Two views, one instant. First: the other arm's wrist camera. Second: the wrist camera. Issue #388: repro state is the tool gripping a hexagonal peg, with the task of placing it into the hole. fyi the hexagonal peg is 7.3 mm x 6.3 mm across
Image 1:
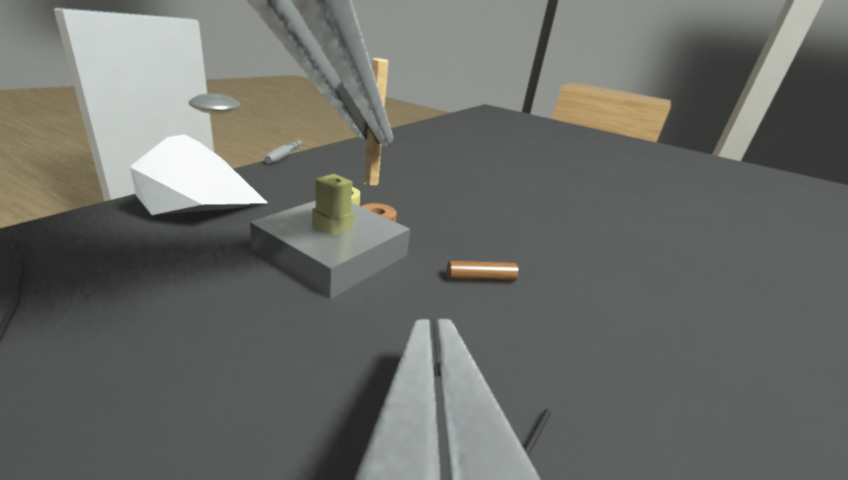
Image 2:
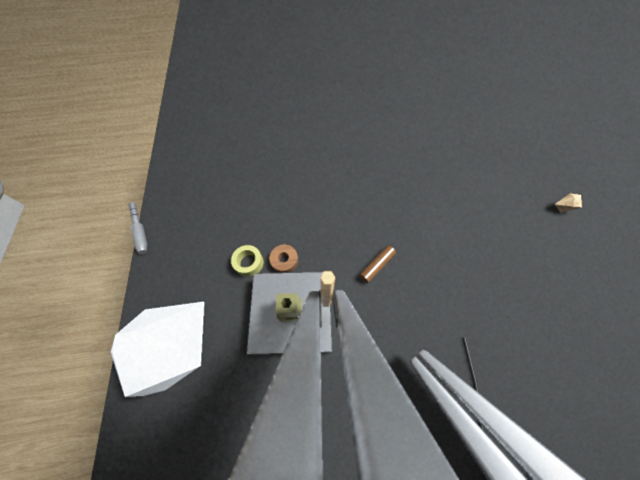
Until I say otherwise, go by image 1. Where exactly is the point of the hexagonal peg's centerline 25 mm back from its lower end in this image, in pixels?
(374, 133)
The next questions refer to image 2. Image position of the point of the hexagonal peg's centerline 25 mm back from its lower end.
(326, 293)
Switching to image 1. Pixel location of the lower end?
(371, 183)
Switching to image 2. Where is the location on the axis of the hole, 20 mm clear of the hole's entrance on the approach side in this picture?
(282, 296)
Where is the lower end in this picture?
(326, 302)
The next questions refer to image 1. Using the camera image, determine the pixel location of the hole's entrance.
(334, 180)
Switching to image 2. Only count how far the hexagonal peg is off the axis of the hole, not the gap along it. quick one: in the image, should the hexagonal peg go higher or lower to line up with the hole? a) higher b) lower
a
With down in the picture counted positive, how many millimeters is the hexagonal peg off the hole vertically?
1.4 mm
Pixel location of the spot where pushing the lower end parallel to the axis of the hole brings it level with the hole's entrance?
(325, 304)
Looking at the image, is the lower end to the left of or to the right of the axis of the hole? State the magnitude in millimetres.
28.3 mm right
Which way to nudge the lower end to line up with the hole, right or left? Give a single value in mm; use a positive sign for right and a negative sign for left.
-28.3
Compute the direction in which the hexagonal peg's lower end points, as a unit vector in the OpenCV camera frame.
[0.00, 0.43, 0.90]
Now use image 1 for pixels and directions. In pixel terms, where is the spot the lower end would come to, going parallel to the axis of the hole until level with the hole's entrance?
(370, 198)
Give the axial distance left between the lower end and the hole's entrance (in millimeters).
8.0
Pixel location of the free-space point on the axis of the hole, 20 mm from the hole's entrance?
(335, 144)
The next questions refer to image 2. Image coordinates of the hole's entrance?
(286, 303)
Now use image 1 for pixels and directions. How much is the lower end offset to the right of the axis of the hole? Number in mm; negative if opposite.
19.1
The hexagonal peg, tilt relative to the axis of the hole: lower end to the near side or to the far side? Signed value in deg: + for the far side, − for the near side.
0.0
